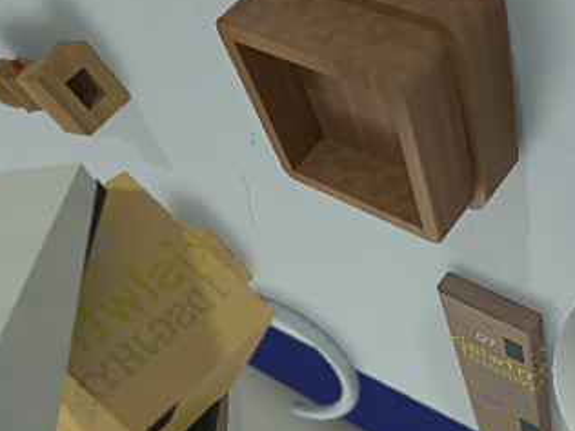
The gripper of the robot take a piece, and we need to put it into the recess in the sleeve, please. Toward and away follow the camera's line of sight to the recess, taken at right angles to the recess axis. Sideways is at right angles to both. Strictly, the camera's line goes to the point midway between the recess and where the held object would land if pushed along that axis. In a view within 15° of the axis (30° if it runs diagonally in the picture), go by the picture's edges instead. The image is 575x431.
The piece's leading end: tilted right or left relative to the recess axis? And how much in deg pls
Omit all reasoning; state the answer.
right, 9 degrees

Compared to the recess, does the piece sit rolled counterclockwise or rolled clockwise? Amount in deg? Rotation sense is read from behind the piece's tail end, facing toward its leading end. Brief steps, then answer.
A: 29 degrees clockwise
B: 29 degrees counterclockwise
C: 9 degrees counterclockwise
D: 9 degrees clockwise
Across its leading end, its midline runs from (117, 223) to (254, 352)
Matched to the recess, that would run from (122, 254) to (255, 325)
So it's rolled about 29° clockwise
Final answer: A

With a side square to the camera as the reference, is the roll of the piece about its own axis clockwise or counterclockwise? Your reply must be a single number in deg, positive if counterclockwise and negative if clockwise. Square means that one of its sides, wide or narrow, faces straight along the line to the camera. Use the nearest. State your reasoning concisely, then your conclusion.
Across its leading end, its midline runs from (117, 223) to (254, 352)
Square to the camera, that would run from (122, 213) to (246, 359)
So it's rolled about 15° counterclockwise
Final answer: +15

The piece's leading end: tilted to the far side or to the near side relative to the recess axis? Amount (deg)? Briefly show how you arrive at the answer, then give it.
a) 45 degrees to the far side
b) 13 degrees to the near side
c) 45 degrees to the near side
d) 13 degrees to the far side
If it were straight, the piece would be seen about 79° from end-on
It's seen about 66° from end-on
Its tail end leans 79 - 66 = 13° to the near side, so its leading end points to the far side
Final answer: d

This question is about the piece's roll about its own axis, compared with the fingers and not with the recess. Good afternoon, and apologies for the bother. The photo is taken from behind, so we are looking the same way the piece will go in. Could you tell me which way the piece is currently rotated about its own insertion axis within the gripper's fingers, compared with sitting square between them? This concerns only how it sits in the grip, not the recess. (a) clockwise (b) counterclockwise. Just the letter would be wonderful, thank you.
a

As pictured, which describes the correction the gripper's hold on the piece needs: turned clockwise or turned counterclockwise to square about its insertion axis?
It needs to be turned counterclockwise.

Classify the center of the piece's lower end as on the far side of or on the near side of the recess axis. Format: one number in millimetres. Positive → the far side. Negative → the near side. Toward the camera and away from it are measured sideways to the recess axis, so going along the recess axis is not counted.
+4.9

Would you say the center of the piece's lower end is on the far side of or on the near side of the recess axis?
far side

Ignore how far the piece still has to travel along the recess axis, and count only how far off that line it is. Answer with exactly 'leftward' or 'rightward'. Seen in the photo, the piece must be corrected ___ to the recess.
rightward

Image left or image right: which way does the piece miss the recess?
Image left
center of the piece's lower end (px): (185, 287)
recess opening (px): (333, 139)
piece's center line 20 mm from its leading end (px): (67, 379)
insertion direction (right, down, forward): [0.56, -0.74, 0.38]
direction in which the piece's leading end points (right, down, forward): [0.55, -0.57, 0.61]
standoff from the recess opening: 30.5 mm
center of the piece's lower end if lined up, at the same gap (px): (197, 289)
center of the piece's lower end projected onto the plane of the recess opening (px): (317, 144)
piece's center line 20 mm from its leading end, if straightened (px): (82, 400)
